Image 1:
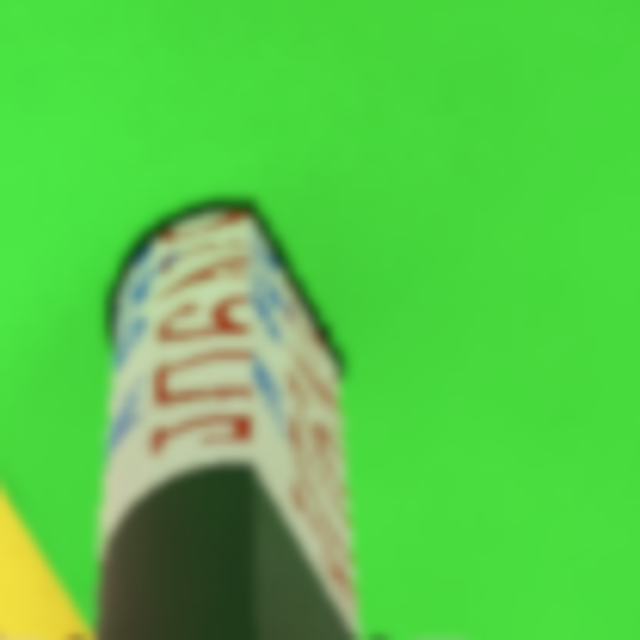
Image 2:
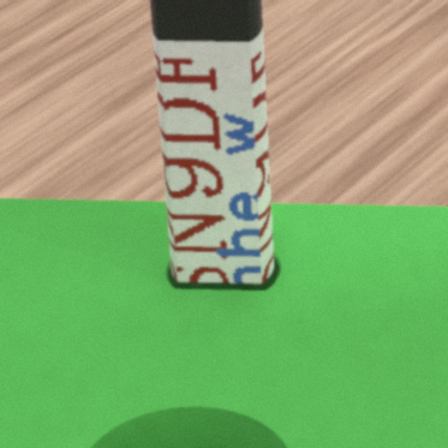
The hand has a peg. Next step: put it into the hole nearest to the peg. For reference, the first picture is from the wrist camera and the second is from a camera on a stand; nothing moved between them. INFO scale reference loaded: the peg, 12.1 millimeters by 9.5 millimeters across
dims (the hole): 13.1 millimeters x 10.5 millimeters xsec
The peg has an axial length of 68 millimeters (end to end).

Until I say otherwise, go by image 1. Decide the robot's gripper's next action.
It's lined up and straight, so slide it straight in.
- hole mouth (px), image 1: (233, 318)
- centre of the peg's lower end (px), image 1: (234, 320)
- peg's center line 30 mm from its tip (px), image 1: (236, 567)
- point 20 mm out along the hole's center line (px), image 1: (234, 472)
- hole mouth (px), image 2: (223, 269)
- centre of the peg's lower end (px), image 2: (222, 268)
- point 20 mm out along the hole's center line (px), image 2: (214, 122)
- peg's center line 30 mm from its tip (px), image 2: (208, 42)
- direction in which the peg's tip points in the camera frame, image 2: [0.00, 0.81, 0.59]
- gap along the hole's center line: 0.2 mm
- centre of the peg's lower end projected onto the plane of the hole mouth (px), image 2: (223, 269)
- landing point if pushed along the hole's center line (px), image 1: (234, 319)
